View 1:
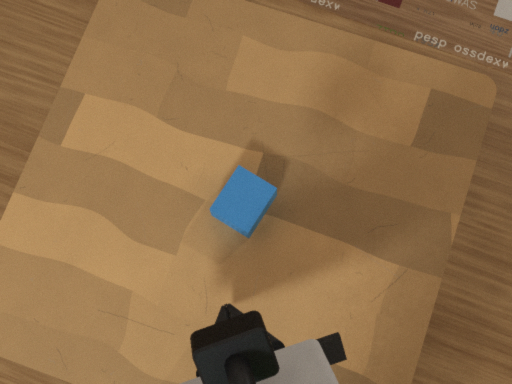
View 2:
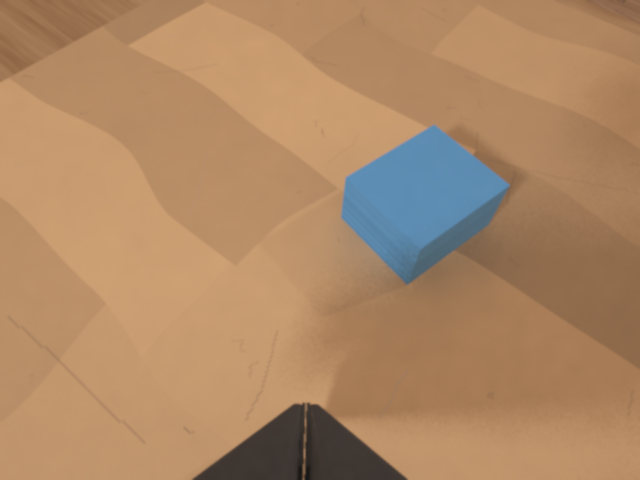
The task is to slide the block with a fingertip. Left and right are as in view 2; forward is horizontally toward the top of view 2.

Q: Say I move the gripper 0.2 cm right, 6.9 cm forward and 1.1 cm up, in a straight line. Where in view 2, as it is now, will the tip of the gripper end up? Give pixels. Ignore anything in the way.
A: [315, 191]

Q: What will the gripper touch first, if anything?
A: Nothing

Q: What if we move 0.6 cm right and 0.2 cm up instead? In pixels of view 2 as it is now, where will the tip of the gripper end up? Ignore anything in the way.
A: [328, 422]

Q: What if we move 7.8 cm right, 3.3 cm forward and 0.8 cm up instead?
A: [578, 300]
